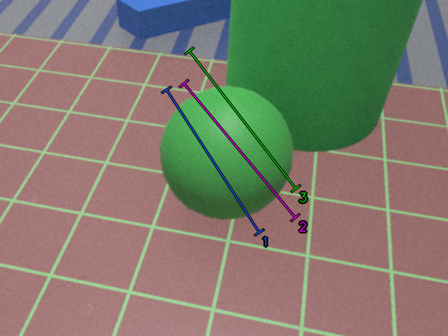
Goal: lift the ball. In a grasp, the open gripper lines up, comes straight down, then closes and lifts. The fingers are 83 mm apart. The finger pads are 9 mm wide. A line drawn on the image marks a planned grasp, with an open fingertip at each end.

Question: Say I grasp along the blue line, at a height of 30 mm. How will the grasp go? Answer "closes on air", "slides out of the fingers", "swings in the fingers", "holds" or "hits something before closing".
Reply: holds
